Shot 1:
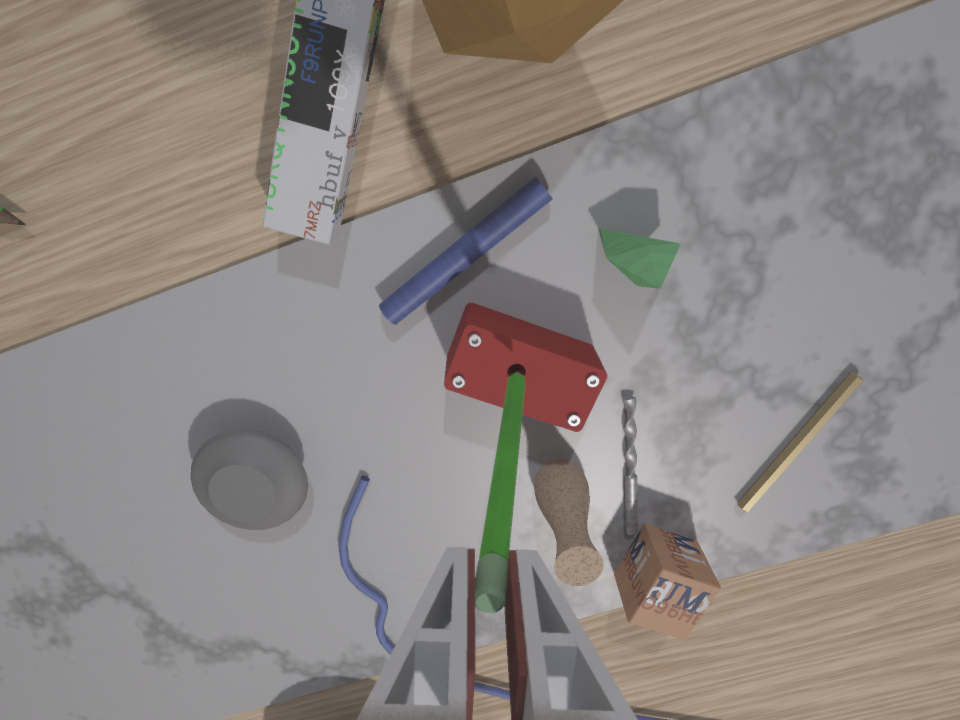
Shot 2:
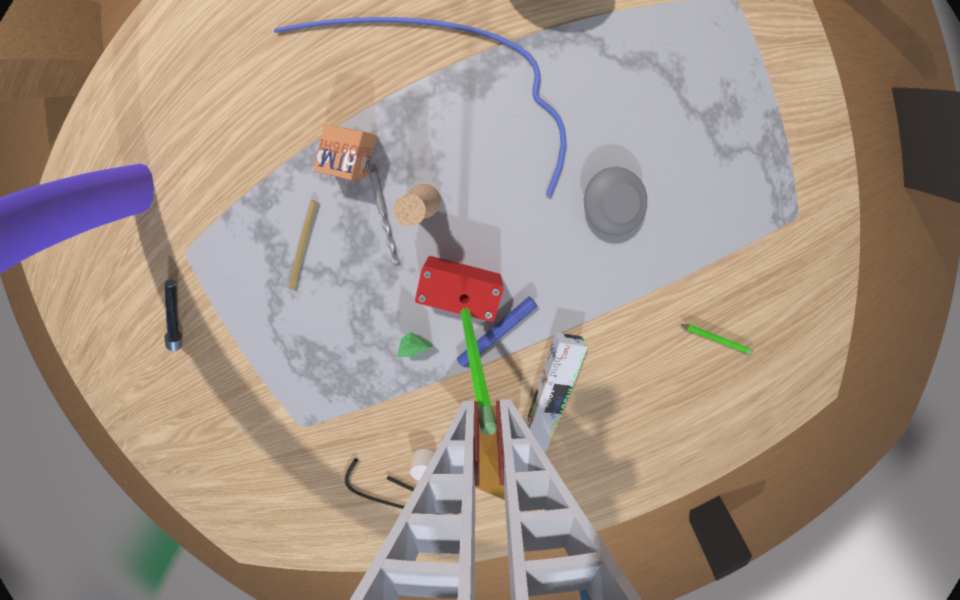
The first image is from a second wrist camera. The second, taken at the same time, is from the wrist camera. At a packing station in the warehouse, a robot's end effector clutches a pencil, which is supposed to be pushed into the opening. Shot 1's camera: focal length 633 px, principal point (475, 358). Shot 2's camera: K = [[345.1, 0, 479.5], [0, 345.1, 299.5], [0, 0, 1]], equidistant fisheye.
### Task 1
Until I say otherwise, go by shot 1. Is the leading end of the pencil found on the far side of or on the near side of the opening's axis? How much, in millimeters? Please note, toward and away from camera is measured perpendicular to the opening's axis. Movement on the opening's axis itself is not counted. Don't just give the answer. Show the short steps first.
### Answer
Shot 1: leading end at (518, 371), opening at (516, 372)
Shot 2: leading end at (464, 307), opening at (464, 298)
Let g be the gap along the axis, d the offset away from shot 1's camera, and s the offset to the right in shot 1
s ≈ 0.6 mm
In shot 1 it looks -0.1 mm out along the axis: 0.4 g + 0.92 d = -0.1
In shot 2 it looks 6.3 mm out along the axis: 0.38 g - 0.86 d + 0.33 s = 6.3
Solving: g = 8.0 mm, d = -3.6 mm
Answer: 3.6 mm to the near side

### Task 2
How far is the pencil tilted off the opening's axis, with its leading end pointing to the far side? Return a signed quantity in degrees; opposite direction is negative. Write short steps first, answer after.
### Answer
Leading end at (518, 371)
50 mm back along its center line: (510, 430)
If it were straight, that would be at (528, 432)
The difference has a component of 4.2 px to the near side
At about 2.68 px/mm, that's 4.2 / 2.68 = 1.6 mm
Its rear end leans asin(1.6 / 50) = 2° that way, so its leading end points to the far side
Answer: 2

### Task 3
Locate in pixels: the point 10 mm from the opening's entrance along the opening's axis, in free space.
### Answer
(518, 382)

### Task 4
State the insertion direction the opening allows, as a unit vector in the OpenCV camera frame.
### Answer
[0.00, -0.38, 0.93]

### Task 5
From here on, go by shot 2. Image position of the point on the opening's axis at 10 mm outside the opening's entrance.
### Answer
(463, 304)

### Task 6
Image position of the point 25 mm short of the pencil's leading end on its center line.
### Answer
(467, 322)

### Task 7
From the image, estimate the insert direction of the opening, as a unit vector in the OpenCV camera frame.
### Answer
[0.00, -0.38, 0.93]

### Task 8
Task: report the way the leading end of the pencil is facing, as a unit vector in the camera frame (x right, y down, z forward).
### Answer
[-0.12, -0.38, 0.92]

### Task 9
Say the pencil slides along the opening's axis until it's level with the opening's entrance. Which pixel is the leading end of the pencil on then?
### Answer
(464, 303)

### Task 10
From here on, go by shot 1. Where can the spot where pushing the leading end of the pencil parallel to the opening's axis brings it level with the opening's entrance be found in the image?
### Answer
(516, 364)
